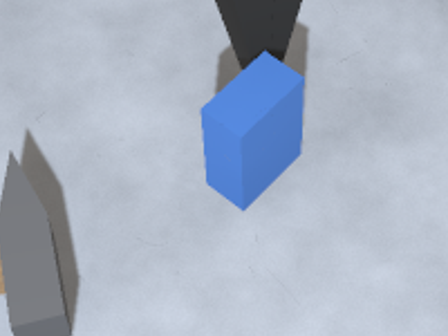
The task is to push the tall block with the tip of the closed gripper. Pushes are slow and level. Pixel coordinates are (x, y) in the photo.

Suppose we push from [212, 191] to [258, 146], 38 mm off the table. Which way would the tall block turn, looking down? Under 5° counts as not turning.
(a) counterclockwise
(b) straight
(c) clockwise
a
